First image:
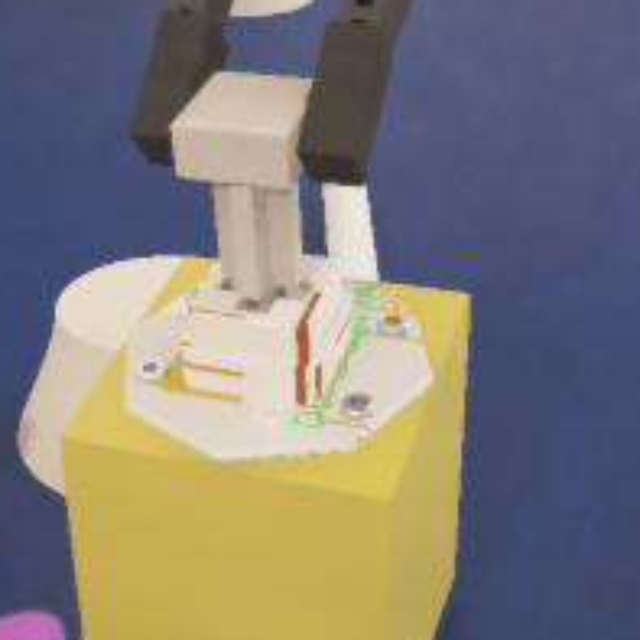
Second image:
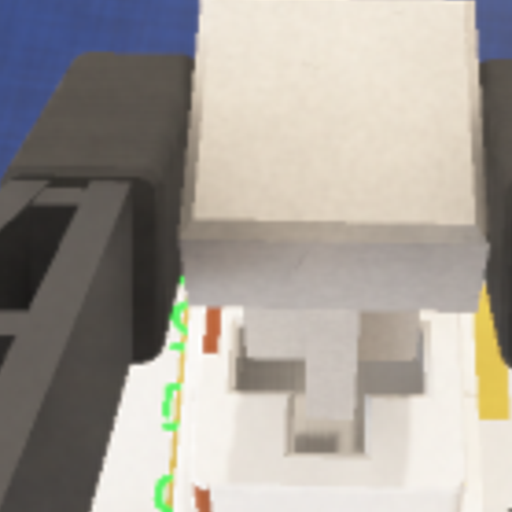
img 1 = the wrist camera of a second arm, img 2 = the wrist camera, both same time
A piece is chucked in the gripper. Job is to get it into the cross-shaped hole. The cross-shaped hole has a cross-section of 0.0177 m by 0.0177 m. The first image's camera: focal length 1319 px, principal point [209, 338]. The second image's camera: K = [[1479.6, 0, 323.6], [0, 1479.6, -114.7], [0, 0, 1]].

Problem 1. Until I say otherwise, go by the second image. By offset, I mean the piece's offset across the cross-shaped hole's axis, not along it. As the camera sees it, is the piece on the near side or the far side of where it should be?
the far side
